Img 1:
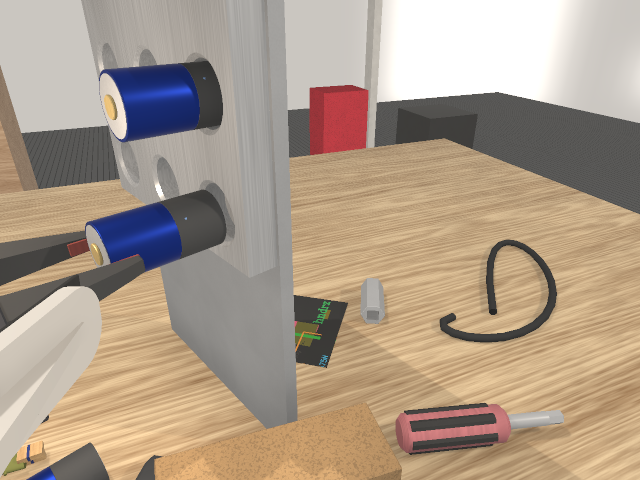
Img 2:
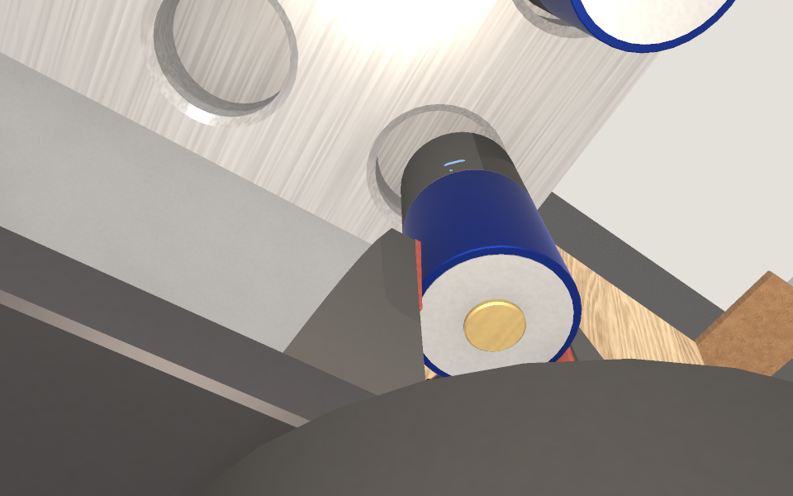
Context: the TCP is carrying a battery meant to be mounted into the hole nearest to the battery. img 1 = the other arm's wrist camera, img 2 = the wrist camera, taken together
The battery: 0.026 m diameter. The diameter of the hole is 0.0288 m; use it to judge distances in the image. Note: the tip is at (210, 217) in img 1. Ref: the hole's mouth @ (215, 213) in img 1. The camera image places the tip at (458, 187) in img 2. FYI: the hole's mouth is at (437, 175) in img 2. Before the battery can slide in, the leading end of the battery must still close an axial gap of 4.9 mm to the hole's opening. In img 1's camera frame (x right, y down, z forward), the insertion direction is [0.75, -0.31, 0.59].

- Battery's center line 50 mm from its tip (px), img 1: (98, 253)
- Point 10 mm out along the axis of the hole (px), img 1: (196, 219)
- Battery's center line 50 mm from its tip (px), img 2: (493, 323)
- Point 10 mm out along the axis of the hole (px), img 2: (439, 192)
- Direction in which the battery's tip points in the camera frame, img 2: [-0.01, -0.49, 0.87]
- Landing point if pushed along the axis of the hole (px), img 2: (456, 179)
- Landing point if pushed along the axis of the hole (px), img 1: (220, 214)
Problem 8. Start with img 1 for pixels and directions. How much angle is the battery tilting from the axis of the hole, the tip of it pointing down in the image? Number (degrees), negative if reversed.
-1
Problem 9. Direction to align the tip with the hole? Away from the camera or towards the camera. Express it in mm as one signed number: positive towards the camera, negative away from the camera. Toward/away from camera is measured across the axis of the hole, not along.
-4.6
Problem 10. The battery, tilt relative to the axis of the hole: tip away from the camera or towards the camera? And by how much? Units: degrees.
Away, 1°
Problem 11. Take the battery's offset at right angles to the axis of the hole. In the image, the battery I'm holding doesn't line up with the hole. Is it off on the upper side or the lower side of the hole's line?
lower
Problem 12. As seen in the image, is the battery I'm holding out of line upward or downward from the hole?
downward
